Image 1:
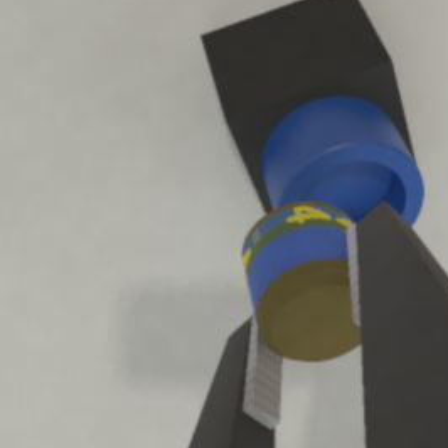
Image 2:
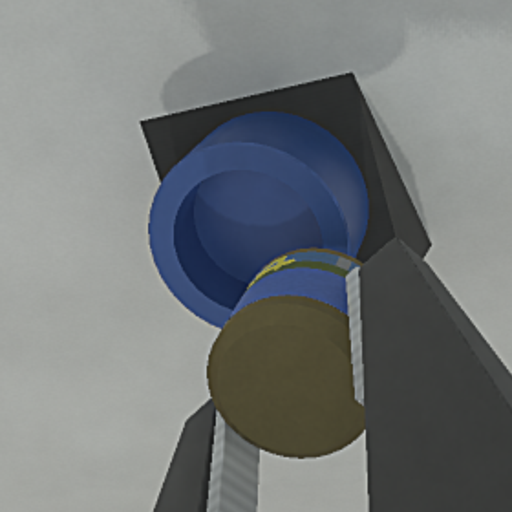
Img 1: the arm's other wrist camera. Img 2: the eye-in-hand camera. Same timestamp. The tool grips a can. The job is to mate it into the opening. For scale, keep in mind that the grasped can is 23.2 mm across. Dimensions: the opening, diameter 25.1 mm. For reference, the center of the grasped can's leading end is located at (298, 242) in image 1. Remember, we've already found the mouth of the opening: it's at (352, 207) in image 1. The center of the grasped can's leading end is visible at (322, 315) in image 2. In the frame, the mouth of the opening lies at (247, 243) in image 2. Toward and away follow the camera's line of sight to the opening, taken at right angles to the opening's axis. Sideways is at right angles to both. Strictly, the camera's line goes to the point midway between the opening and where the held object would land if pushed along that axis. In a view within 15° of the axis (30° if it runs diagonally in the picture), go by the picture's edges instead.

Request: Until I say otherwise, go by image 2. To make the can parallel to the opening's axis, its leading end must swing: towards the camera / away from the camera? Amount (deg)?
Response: 0.0 degrees
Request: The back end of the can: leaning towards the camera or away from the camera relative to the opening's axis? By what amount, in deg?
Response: 0.0 degrees
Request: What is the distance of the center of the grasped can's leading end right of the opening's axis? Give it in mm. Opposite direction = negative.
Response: 15.7
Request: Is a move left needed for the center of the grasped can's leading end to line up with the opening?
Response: yes
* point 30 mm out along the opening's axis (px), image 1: (391, 299)
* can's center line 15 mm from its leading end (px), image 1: (314, 292)
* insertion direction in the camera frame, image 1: [-0.26, -0.63, 0.73]
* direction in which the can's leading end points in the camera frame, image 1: [-0.26, -0.63, 0.73]
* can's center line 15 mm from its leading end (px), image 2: (302, 360)
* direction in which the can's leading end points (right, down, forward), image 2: [0.15, -0.41, 0.90]
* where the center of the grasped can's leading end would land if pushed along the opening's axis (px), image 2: (339, 277)
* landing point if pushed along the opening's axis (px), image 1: (284, 199)
